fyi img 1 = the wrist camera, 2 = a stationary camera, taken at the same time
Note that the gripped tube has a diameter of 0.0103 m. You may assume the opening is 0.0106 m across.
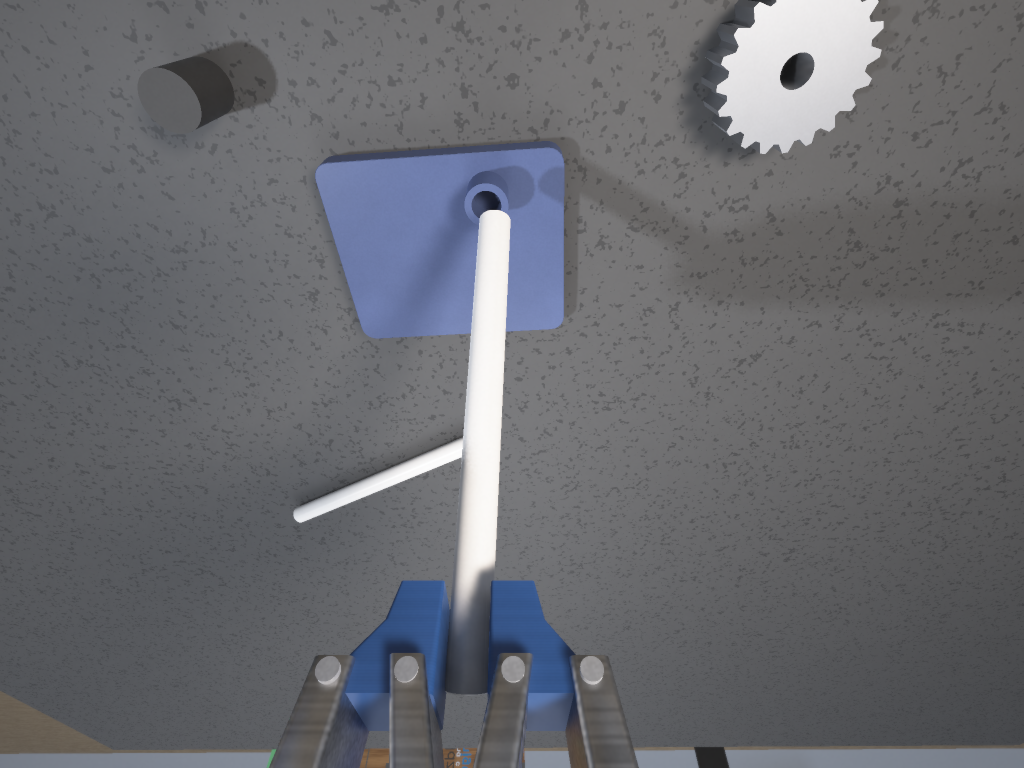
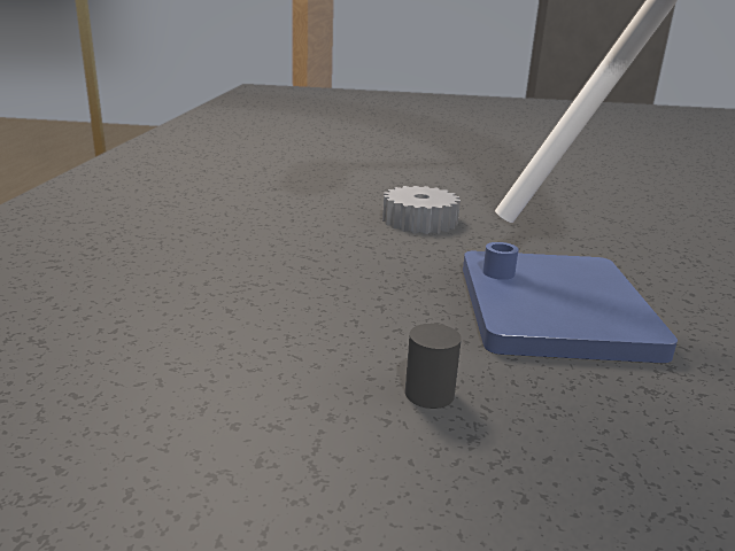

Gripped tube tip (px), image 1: [495, 220]
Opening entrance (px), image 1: [486, 205]
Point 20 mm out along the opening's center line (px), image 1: [484, 228]
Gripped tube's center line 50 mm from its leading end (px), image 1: [486, 357]
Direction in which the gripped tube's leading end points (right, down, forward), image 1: [0.03, -0.92, 0.38]
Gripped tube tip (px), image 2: [504, 216]
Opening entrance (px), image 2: [502, 247]
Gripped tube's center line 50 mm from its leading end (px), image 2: [569, 126]
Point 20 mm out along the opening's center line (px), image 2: [507, 208]
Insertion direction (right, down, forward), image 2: [-0.04, 0.92, 0.40]
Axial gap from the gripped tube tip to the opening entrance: 14.9 mm
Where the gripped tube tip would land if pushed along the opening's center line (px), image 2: [500, 245]
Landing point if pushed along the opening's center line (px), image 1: [496, 204]
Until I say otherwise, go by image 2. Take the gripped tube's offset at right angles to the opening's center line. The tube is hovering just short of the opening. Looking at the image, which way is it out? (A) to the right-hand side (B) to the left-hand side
B
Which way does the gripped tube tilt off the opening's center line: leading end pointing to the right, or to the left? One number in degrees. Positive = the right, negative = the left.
-27
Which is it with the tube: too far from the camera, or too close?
Too far from the camera, 3.3 mm.
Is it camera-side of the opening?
No.
